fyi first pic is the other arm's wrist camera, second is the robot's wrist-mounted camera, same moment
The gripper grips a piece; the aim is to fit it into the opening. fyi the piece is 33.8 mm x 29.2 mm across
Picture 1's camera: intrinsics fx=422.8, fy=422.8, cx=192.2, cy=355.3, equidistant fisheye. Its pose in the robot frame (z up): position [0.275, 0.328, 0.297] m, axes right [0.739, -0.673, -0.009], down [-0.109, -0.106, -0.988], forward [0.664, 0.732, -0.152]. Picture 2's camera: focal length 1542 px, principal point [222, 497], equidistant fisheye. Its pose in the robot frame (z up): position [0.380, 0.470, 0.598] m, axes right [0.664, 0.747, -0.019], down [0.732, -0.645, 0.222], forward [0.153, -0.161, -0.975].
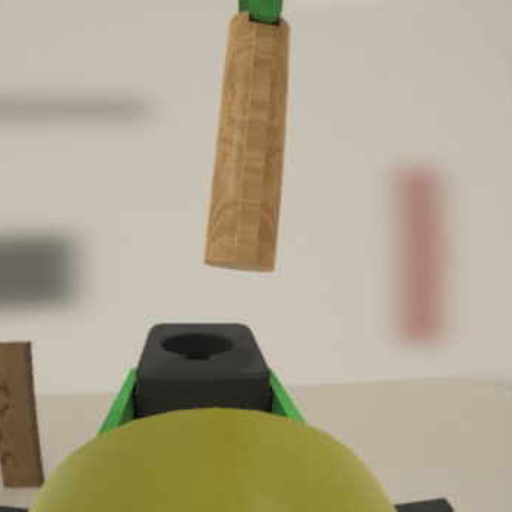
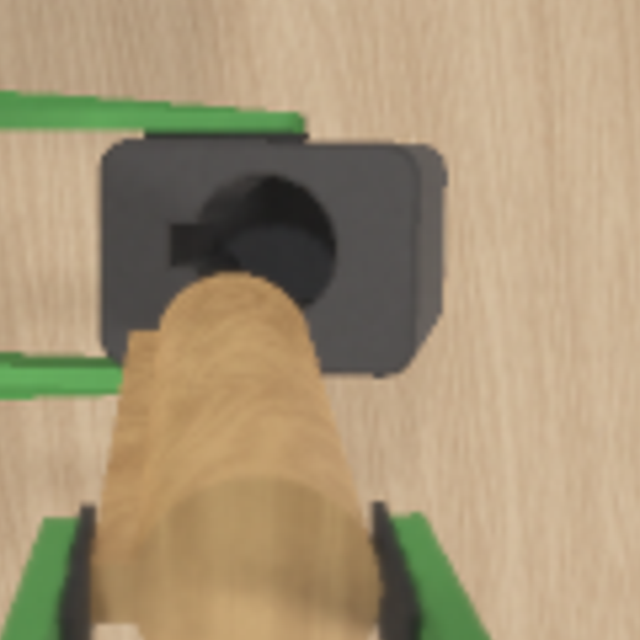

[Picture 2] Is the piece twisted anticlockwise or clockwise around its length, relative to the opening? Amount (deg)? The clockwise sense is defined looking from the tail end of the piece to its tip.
clockwise, 0.1°
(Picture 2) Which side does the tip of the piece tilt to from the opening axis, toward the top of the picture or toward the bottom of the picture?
up
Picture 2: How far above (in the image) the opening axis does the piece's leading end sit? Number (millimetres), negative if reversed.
-16.9
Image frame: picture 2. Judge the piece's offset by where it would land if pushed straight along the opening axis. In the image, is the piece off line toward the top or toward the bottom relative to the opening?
Toward the bottom
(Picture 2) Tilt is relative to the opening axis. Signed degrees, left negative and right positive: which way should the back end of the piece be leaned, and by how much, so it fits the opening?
-13.0°
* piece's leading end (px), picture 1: [238, 266]
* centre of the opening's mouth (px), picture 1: [197, 342]
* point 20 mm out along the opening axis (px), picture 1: [197, 296]
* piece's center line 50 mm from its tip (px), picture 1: [249, 152]
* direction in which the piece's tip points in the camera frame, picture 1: [-0.10, 0.99, 0.11]
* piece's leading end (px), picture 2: [232, 349]
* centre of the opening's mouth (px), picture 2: [261, 248]
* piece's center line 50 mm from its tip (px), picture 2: [240, 424]
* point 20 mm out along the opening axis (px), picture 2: [243, 255]
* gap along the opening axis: 32.4 mm
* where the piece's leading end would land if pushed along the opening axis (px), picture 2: [264, 328]
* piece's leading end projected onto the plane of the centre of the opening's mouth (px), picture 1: [236, 342]
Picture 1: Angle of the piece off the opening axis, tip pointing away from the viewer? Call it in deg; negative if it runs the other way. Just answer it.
-13.4
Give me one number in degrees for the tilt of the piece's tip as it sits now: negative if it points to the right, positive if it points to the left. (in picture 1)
+5.2°
